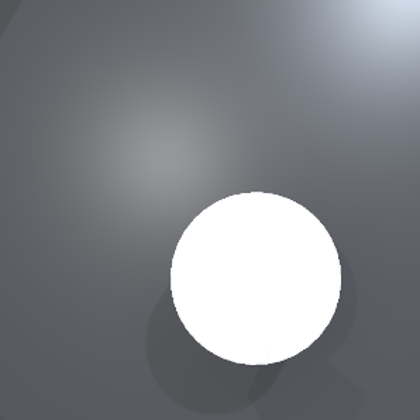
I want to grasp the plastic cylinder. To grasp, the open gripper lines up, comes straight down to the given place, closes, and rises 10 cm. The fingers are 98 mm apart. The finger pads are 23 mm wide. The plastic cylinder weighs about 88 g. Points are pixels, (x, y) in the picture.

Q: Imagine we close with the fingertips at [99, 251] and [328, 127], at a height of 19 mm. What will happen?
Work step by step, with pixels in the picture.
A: Way in: clear.
The fingers overlap it by 21 mm from their tips.
They meet a corner or a slope.
That's too steep for friction to hold.
Answer: It slips out as the fingers close.
